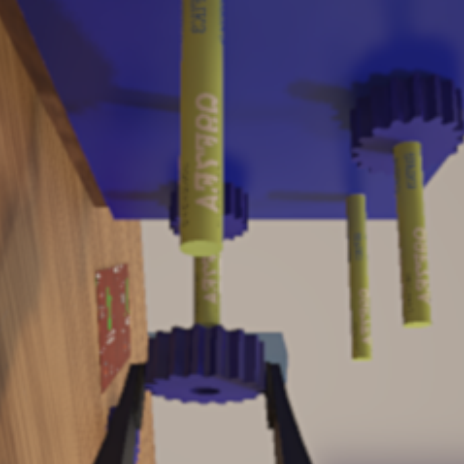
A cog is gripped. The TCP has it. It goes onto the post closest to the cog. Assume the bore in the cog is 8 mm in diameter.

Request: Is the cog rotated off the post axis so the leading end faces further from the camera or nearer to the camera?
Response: further

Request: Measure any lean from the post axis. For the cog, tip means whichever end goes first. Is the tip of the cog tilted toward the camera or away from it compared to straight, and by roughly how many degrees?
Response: Away from the camera, 8.3°

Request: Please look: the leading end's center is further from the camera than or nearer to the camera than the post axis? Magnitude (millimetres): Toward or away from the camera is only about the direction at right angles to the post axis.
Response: Unclear from this view: probably between 11.0 mm nearer and 0.0 mm. I'd look again from closer, or from another side.

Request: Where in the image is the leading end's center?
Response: (206, 345)

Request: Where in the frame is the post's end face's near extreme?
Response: (206, 322)

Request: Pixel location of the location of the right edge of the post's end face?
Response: (220, 325)

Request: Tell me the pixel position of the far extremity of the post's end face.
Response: (206, 328)

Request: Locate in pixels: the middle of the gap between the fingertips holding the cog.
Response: (205, 370)

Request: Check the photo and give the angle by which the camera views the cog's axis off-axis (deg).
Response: 70.8 degrees

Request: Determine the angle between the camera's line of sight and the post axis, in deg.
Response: 77.0 degrees

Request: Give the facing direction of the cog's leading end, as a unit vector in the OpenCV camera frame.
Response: [0.02, -0.95, 0.30]

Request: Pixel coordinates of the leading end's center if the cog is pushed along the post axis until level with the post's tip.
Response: (206, 322)

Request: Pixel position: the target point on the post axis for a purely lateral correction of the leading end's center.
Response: (206, 347)

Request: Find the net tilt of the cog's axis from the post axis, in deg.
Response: 8.4 degrees
